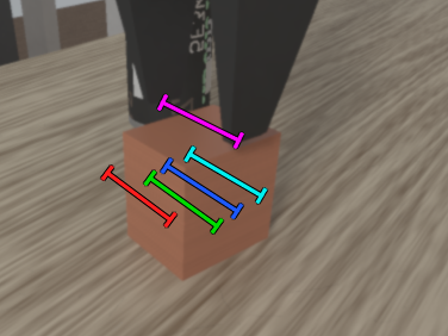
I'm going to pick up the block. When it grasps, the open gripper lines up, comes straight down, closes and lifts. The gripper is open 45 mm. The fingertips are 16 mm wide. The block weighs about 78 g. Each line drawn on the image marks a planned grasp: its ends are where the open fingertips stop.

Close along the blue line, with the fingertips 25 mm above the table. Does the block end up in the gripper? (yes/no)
yes
